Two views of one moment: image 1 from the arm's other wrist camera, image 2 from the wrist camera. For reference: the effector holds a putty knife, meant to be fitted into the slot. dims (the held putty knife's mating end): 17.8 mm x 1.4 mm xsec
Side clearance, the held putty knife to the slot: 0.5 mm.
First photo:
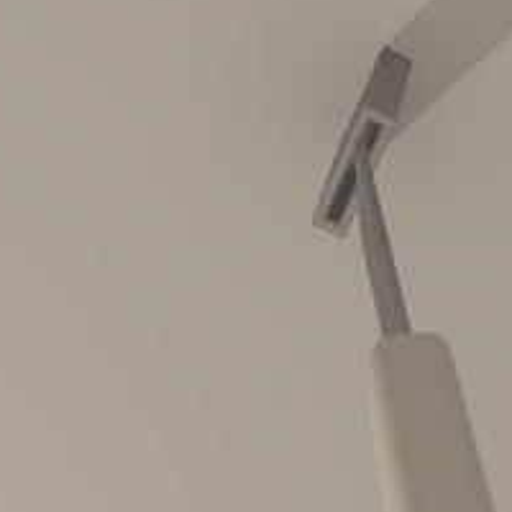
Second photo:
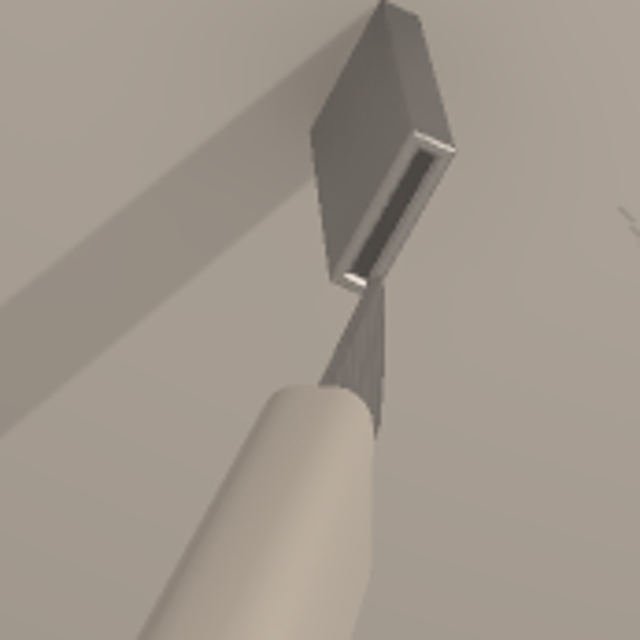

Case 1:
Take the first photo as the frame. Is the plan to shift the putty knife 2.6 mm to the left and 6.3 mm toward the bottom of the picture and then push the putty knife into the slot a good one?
No. Swing the putty knife's tail end 9.9° to the left and 12.0° toward the top of the picture, pivoting on its tip. Turn it 27.0° clockwise, as seen from its tail end. Then make that move, and push it straight in.
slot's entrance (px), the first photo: [353, 173]
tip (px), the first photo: [357, 168]
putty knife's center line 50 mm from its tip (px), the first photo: [395, 332]
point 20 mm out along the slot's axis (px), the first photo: [343, 204]
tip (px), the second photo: [381, 335]
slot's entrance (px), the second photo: [392, 217]
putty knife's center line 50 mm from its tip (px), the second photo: [336, 445]
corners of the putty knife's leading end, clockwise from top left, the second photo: [379, 300], [385, 301], [384, 369], [378, 369]
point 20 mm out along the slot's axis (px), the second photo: [405, 282]
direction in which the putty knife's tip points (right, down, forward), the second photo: [0.19, -0.24, 0.95]
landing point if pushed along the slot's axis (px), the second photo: [369, 262]
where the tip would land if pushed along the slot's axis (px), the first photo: [367, 136]
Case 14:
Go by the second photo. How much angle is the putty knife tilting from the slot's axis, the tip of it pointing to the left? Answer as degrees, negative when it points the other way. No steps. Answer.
-7.2
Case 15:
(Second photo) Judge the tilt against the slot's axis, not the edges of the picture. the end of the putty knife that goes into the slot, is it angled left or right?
right
